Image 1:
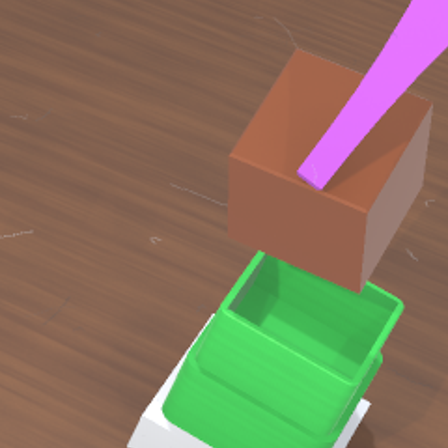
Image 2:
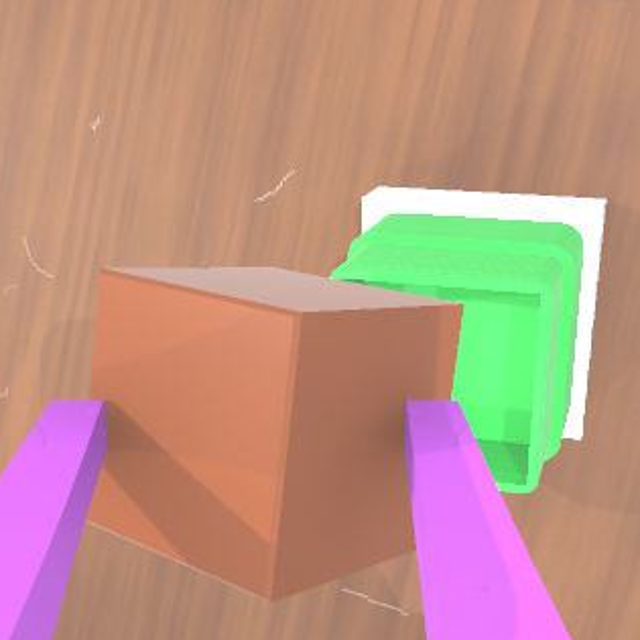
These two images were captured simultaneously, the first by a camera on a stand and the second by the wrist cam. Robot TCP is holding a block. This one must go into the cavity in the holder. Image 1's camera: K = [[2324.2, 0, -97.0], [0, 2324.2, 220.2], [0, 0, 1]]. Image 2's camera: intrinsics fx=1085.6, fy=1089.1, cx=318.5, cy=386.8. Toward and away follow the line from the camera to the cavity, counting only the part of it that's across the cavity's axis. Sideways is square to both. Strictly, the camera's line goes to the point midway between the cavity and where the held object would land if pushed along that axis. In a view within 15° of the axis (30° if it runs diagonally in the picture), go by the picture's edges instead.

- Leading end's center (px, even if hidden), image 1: (325, 213)
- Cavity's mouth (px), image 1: (314, 305)
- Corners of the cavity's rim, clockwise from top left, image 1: (278, 234), (399, 302), (352, 380), (227, 308)
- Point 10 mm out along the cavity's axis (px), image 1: (329, 278)
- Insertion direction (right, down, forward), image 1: [-0.24, 0.70, 0.67]
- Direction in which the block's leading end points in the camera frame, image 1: [0.11, 0.54, 0.83]
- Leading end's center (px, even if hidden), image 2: (351, 399)
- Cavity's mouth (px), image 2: (433, 382)
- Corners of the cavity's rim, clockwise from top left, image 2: (338, 277), (540, 293), (526, 486), (337, 461)
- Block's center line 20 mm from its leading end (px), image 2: (261, 413)
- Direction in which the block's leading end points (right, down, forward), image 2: [0.62, -0.09, 0.78]
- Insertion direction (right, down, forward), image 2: [0.30, -0.33, 0.89]
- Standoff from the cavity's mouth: 32 mm
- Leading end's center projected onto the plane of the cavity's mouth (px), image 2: (401, 337)
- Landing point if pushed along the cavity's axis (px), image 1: (278, 302)
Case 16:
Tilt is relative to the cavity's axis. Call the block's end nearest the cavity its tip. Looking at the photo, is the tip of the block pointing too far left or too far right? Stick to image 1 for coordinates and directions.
It's pointing too far right.
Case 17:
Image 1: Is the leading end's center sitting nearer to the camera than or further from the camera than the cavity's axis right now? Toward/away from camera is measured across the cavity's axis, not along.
Nearer
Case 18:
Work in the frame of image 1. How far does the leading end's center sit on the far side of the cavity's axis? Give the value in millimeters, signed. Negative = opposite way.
-5
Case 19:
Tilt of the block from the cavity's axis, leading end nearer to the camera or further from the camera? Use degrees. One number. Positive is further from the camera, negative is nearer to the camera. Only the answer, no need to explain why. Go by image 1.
21.3
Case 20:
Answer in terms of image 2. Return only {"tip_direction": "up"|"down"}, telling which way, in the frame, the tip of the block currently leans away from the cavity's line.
{"tip_direction": "down"}
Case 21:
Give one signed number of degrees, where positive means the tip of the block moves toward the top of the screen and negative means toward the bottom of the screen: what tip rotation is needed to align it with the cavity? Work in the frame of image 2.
11.0
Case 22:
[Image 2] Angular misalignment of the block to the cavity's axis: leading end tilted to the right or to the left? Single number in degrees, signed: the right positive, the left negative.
21.5
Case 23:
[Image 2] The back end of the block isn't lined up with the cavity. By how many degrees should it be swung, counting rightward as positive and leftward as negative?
+21.5°
